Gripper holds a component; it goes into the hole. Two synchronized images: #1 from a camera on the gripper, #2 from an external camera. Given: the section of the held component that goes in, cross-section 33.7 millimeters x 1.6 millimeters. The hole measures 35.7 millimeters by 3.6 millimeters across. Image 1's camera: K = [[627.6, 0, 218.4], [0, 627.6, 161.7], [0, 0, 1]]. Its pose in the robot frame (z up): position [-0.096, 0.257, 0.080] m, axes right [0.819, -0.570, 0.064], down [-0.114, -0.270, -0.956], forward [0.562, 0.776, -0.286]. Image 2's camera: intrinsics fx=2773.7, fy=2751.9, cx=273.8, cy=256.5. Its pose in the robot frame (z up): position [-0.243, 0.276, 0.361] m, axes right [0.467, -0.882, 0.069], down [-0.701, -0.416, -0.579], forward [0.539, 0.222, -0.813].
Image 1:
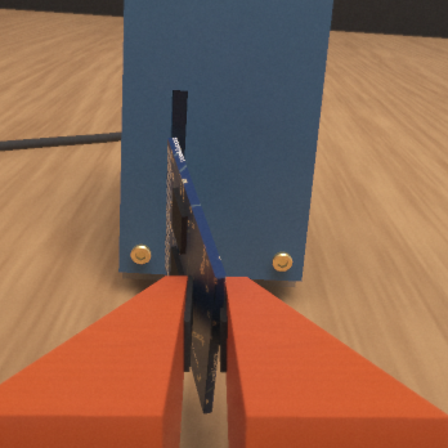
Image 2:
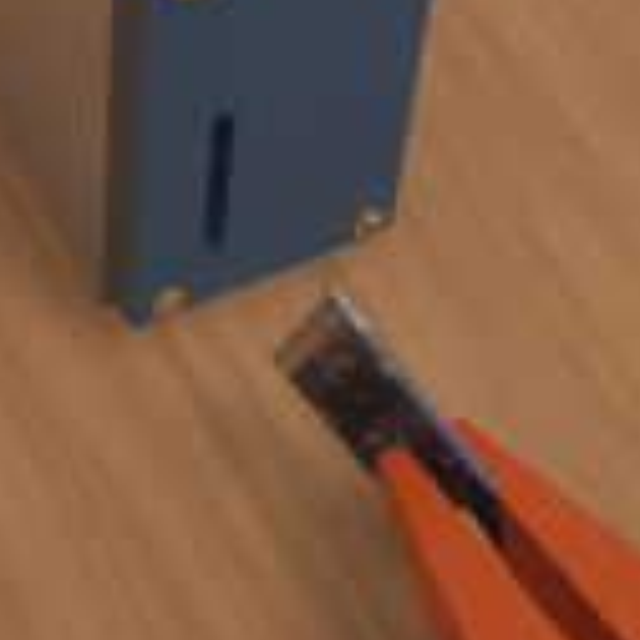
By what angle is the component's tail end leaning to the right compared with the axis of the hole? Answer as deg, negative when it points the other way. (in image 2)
+7

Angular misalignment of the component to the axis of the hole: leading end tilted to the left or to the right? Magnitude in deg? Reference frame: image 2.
Left, 7 degrees

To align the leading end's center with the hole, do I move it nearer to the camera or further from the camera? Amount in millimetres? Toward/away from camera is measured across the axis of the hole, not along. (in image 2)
Nearer, 0.9 mm

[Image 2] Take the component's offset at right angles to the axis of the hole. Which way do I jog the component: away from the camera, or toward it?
toward

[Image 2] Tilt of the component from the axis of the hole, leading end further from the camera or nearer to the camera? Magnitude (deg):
Nearer, 24 degrees

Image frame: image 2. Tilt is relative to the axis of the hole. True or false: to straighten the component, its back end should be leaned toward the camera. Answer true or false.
true

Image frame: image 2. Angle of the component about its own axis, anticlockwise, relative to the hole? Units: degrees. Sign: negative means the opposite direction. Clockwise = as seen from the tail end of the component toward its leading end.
+3
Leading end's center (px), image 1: (170, 207)
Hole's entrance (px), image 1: (176, 164)
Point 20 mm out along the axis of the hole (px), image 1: (171, 193)
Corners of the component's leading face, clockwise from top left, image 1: (167, 137), (176, 136), (172, 266), (164, 267)
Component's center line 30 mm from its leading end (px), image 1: (206, 327)
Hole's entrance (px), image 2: (218, 189)
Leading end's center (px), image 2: (301, 324)
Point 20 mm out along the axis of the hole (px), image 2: (282, 290)
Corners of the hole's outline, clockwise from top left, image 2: (213, 119), (235, 110), (222, 255), (201, 263)
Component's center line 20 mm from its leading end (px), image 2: (391, 432)
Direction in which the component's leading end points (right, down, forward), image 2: [-0.64, -0.77, 0.09]
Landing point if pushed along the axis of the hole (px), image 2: (218, 193)
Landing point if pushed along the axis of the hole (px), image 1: (176, 168)
